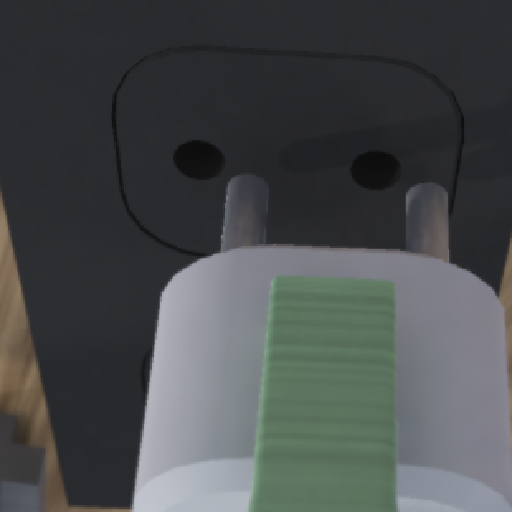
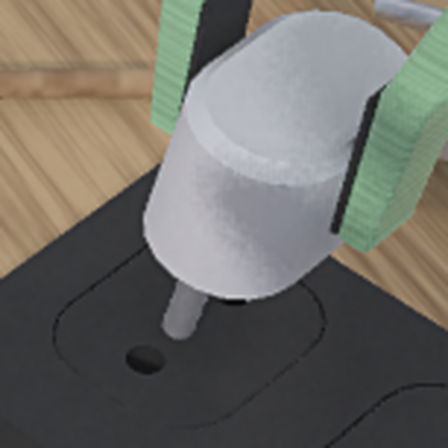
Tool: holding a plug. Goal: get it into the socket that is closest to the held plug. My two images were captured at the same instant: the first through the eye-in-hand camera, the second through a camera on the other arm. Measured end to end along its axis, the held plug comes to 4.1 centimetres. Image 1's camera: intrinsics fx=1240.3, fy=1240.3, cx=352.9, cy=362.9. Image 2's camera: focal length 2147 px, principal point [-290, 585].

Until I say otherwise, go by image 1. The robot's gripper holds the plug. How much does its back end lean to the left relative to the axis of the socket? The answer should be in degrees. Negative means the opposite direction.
0
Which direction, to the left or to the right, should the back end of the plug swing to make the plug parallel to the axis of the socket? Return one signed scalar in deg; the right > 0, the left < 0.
0
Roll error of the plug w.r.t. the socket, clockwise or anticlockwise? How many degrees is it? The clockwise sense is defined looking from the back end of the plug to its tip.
1 degree anticlockwise
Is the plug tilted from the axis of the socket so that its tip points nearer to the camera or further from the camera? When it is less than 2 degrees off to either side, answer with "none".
nearer
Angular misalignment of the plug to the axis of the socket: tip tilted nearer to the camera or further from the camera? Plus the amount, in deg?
7 degrees nearer
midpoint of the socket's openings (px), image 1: [287, 165]
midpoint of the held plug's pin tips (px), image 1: [337, 188]
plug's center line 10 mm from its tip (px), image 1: [334, 263]
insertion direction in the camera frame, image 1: [0.02, -0.76, 0.65]
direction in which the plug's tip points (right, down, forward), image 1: [0.02, -0.84, 0.55]
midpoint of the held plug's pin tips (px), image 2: [220, 294]
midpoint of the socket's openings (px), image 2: [189, 325]
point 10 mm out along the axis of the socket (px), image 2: [201, 275]
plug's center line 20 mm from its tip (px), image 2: [260, 199]
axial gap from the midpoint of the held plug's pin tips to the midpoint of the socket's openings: 2.7 mm
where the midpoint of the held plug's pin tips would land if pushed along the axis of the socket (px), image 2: [216, 307]
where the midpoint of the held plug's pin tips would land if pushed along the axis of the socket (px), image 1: [338, 171]
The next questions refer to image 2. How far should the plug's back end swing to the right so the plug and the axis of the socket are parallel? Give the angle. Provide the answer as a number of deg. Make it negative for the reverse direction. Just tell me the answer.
-6
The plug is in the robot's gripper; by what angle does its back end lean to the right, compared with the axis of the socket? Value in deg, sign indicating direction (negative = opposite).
6
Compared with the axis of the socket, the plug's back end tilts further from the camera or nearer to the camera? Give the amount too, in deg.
3 degrees nearer
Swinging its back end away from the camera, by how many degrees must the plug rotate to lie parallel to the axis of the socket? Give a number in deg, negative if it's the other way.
3
